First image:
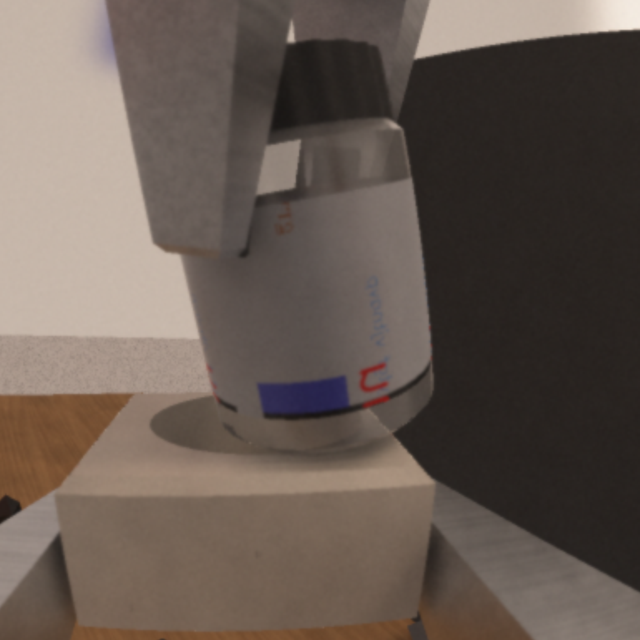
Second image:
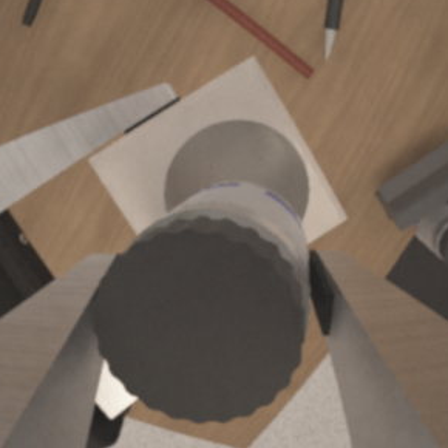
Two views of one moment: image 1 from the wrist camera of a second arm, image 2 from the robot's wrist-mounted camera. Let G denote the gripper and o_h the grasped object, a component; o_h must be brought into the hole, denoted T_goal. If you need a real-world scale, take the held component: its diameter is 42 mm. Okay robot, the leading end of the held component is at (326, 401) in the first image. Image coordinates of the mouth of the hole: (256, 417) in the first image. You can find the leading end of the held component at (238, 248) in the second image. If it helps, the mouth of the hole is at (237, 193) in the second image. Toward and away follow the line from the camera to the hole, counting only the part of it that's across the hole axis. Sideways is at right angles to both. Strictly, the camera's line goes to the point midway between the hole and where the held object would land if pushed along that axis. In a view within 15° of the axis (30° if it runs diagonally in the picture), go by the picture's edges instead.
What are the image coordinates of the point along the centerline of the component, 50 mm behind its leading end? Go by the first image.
(279, 138)
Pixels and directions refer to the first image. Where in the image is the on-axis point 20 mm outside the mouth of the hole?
(254, 323)
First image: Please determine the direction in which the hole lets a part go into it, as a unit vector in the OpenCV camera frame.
[0.03, 0.98, 0.17]
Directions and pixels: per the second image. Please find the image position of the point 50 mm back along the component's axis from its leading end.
(206, 310)
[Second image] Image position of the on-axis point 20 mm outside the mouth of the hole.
(246, 208)
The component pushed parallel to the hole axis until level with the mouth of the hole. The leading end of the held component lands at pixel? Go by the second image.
(236, 243)
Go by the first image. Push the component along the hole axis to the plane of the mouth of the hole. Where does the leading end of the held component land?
(325, 427)
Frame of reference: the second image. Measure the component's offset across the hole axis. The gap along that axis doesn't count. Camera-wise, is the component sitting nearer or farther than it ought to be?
farther
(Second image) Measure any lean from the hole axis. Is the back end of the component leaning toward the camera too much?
Yes
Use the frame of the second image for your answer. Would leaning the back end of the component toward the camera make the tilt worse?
Yes
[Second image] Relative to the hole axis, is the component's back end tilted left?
yes
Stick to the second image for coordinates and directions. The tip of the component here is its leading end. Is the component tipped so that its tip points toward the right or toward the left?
Its tip points toward the right.
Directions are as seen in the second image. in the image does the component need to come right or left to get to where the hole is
right
